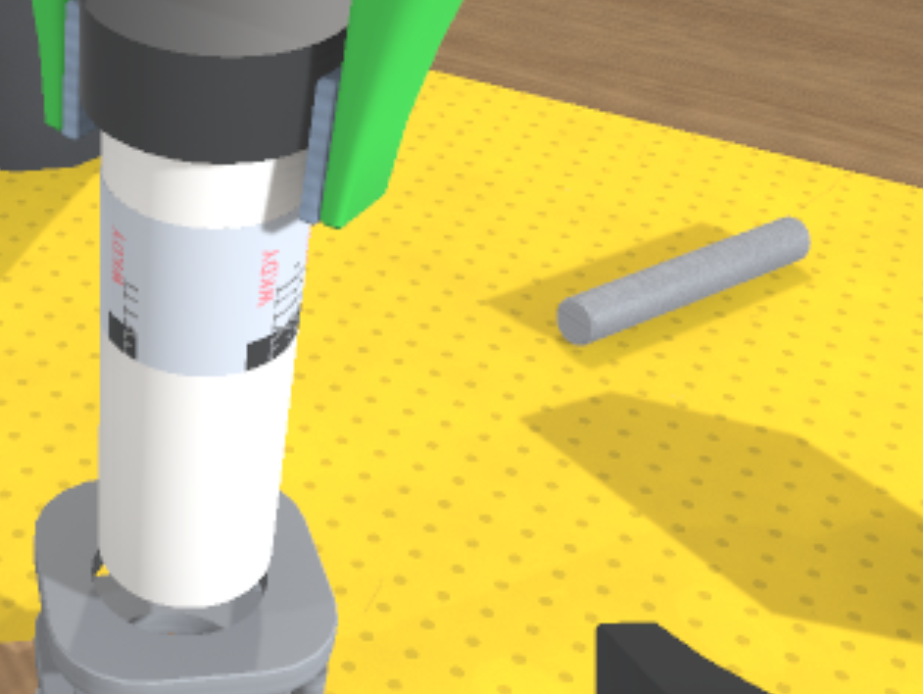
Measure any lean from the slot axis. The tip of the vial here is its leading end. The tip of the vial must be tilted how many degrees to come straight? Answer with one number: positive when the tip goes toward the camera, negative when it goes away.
+4°
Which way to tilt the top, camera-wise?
Away from the camera.
